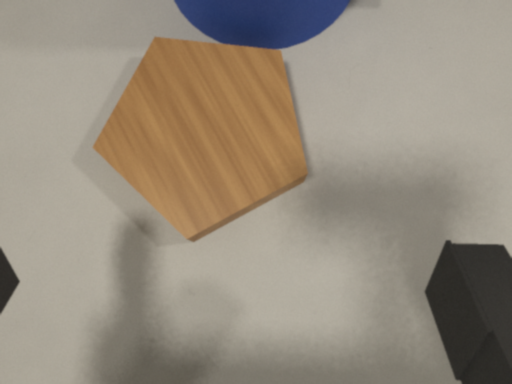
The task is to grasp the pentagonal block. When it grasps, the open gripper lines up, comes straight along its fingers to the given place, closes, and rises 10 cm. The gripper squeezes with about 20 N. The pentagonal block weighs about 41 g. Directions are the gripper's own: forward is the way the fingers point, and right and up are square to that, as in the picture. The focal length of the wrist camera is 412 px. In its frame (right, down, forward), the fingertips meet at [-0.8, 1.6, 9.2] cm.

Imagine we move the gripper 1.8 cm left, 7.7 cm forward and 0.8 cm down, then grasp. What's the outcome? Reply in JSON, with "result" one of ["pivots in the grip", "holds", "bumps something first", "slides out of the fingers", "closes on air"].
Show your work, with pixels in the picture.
Open fingertips: [67, 120] and [318, 124]
Their height above the table: 1.4 cm
Way in: clear.
The fingers overlap it by 1.3 cm from their tips.
Width at the pads: 7.9 cm
Once gripped, the pads press on it about 10° from head-on.
Weight: about 41 g
Center of mass: [207, 133]
The pads can hold that.
Answer: {"result": "holds"}
